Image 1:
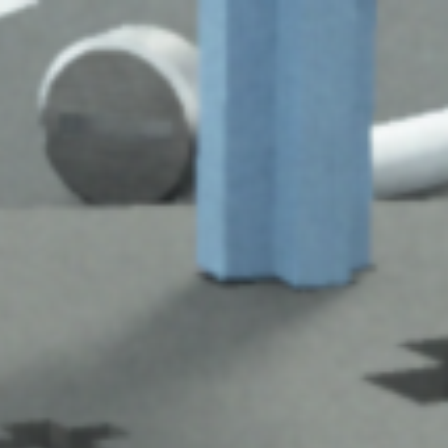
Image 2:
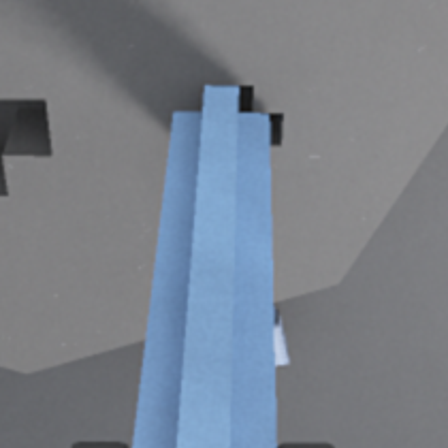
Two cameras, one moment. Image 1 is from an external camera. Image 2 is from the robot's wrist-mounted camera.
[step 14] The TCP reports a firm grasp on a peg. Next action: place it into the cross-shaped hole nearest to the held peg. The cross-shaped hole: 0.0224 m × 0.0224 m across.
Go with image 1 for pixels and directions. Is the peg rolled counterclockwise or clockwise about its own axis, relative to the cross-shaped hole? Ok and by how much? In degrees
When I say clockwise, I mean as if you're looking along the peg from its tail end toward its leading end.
0°
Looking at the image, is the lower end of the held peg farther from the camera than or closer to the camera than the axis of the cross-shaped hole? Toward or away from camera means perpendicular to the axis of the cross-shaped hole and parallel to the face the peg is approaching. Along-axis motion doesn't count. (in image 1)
closer
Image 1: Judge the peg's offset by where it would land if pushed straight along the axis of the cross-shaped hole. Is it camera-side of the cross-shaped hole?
Yes.
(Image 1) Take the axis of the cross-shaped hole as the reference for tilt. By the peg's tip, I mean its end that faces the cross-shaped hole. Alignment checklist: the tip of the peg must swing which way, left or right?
right
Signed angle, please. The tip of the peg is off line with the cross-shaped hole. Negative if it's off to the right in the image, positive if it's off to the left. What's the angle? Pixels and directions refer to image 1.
3°
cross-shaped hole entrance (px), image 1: [287, 271]
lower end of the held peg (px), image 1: [284, 271]
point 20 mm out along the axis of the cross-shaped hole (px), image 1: [281, 112]
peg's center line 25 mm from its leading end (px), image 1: [287, 72]
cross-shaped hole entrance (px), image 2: [232, 129]
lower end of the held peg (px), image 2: [221, 124]
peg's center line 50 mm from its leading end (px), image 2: [213, 283]
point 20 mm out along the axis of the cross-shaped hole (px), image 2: [233, 182]
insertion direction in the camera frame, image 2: [0.02, -0.59, 0.80]
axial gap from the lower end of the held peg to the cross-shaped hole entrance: 0.6 mm
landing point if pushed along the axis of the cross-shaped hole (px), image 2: [221, 122]
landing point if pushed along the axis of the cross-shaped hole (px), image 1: [284, 276]
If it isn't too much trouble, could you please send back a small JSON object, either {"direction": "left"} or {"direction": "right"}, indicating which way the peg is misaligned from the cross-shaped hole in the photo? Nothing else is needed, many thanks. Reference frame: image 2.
{"direction": "left"}
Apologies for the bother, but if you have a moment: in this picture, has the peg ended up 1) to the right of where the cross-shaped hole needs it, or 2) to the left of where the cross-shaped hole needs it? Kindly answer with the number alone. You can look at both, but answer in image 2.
2
